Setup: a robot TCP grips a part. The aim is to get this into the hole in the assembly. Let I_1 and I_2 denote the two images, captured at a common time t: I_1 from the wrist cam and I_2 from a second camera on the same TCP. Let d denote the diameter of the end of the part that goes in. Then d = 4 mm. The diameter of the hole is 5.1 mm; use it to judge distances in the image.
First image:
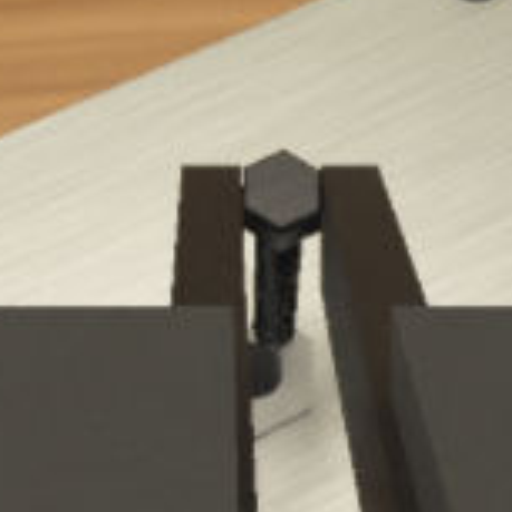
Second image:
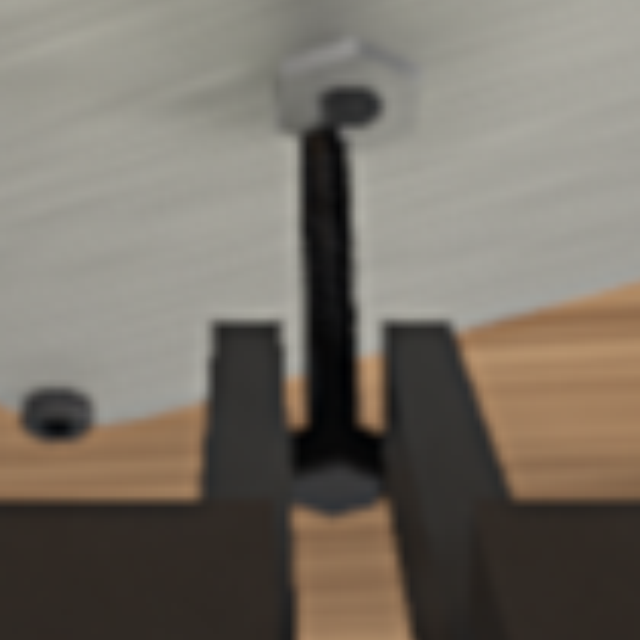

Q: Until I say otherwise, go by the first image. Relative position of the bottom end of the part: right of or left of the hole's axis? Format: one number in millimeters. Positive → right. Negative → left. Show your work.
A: Tip at [273, 328], hole at [255, 369]
Gap along the axis ≈ 0.1 mm
Pushed straight in, it lands at [273, 329]
Its miss has a component of 16.1 px right
Scale that way ≈ 11.35 px/mm
Offset = 16.1 / 11.35 = 1.4 mm
Answer: +1.4
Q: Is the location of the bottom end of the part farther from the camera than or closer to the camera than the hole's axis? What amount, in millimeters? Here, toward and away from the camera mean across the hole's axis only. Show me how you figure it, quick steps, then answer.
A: The first image: tip at [273, 328], hole at [255, 369]
The second image: tip at [324, 140], hole at [348, 107]
Let g be the gap along the axis, d the offset away from the first image's camera, and s the offset to the right in the first image
s ≈ 1.4 mm
In the first image it looks 3.4 mm out along the axis: 0.35 g + 0.94 d - 0.01 s = 3.4
In the second image it looks 2.3 mm out along the axis: 0.78 g + 0.62 d - 0.08 s = 2.3
Solving: g = 0.3 mm, d = 3.5 mm
Answer: farther, 3.5 mm
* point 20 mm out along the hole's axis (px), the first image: [259, 274]
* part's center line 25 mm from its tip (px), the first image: [281, 202]
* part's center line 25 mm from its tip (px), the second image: [334, 458]
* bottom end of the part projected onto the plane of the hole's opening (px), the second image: [324, 138]
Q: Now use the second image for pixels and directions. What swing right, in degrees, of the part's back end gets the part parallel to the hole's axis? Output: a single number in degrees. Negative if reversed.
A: 0
